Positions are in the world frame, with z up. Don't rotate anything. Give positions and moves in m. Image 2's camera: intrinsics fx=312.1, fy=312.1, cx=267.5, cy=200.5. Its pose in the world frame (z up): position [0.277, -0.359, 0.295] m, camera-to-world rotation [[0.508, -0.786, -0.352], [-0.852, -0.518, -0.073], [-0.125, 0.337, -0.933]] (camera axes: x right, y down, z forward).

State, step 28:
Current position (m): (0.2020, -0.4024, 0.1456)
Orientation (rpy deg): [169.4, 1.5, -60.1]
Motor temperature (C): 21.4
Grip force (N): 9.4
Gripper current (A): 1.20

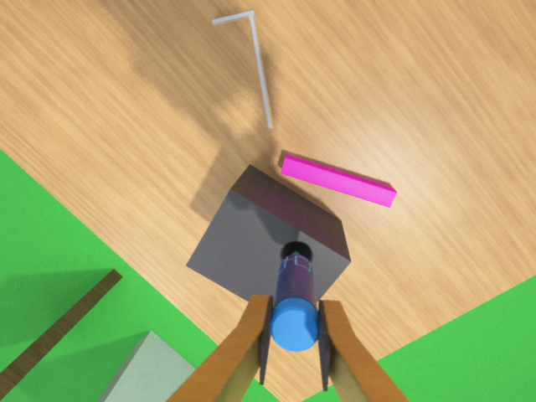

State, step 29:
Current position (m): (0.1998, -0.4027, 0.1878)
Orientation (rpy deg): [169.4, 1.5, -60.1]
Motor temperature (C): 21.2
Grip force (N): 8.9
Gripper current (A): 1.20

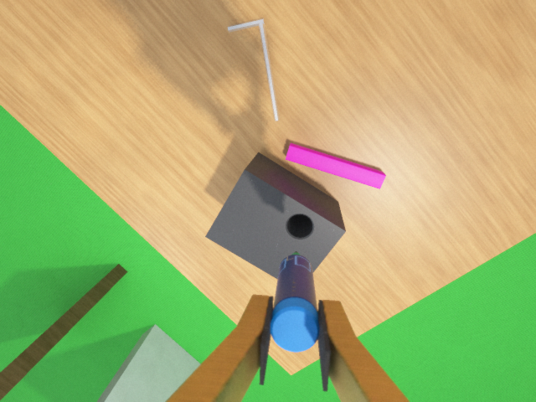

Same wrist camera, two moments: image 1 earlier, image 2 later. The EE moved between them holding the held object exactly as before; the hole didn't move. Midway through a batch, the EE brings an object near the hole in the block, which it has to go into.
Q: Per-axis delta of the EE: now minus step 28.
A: (-0.0022, -0.0003, 0.0422)
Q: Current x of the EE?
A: 0.1998 m
